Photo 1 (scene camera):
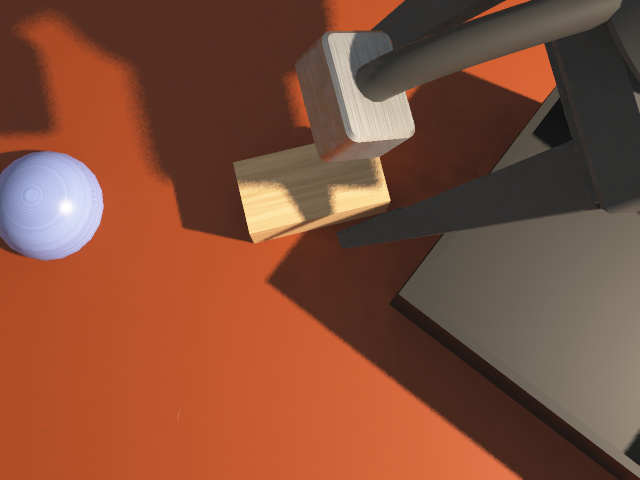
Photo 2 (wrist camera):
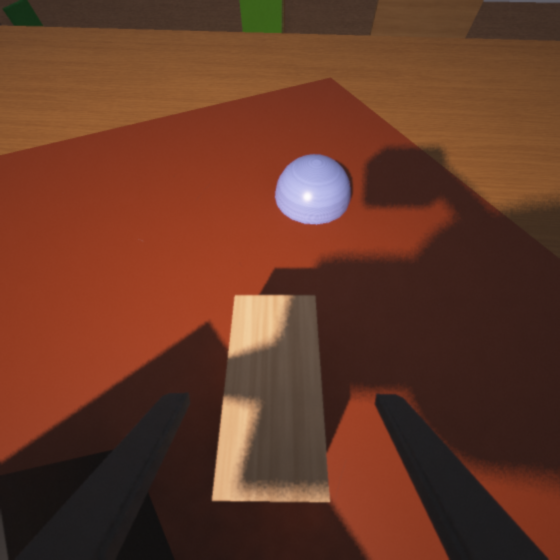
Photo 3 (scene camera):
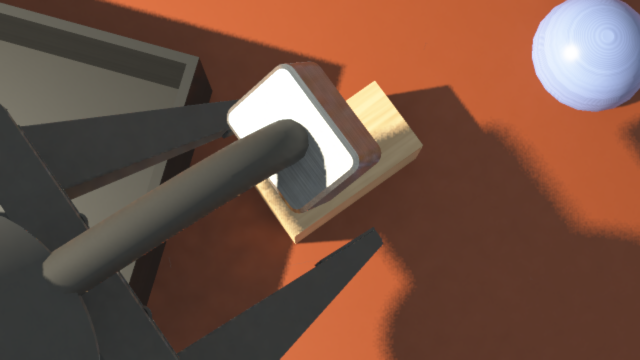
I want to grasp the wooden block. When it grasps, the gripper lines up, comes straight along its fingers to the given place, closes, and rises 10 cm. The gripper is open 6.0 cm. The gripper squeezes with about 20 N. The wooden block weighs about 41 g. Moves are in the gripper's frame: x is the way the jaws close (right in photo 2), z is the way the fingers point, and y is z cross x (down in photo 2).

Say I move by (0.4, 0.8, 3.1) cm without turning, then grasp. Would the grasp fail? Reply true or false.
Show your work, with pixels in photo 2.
Open fingertips: (225, 360) and (355, 360)
Their height above the table: 0.8 cm
Way in: clear.
The fingers overlap it by 3.3 cm from their tips.
Width at the pads: 3.4 cm
Once gripped, the pads press on it head-on.
Weight: about 41 g
Center of mass: (274, 383)
The pads can hold that.
Answer: false

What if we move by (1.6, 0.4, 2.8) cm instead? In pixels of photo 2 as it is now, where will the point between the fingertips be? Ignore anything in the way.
(317, 357)

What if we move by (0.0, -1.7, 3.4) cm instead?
(282, 309)
